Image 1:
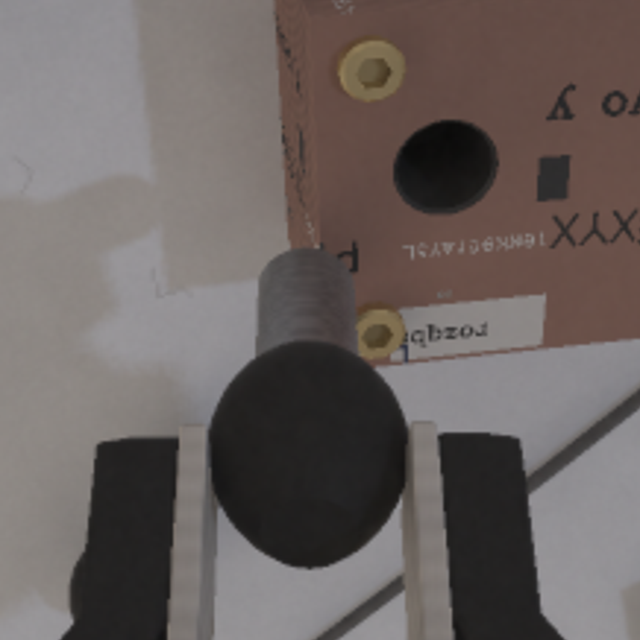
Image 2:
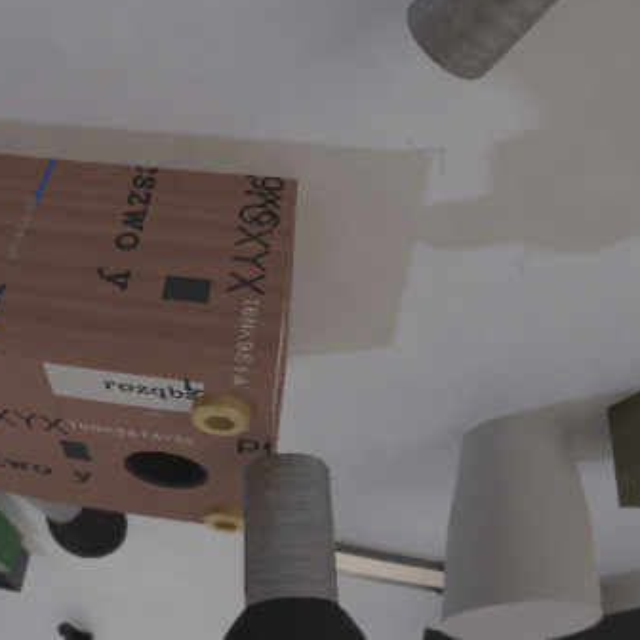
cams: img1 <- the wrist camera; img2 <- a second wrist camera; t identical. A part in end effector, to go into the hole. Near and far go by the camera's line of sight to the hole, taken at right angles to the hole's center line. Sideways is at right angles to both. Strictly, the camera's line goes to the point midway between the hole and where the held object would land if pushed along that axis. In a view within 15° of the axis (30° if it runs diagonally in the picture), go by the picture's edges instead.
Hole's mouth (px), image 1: (446, 168)
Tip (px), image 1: (306, 286)
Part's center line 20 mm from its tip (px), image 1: (307, 407)
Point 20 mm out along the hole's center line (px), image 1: (499, 272)
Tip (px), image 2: (286, 470)
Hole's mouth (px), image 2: (165, 470)
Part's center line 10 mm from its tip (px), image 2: (289, 552)
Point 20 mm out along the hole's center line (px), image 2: (136, 619)
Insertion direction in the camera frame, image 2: [0.14, -0.67, 0.73]
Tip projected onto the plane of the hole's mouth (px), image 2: (288, 447)
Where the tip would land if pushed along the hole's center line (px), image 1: (301, 271)

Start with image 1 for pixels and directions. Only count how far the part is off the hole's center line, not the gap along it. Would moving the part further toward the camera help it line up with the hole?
Yes

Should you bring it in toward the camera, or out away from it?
In toward the camera

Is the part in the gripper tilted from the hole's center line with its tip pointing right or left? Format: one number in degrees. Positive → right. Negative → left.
+7

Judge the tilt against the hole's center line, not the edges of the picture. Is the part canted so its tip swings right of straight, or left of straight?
Right

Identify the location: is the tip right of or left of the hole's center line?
Left

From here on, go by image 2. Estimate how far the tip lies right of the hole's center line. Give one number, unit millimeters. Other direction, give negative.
+14

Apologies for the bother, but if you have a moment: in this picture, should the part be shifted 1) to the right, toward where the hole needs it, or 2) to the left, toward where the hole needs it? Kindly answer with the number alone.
2
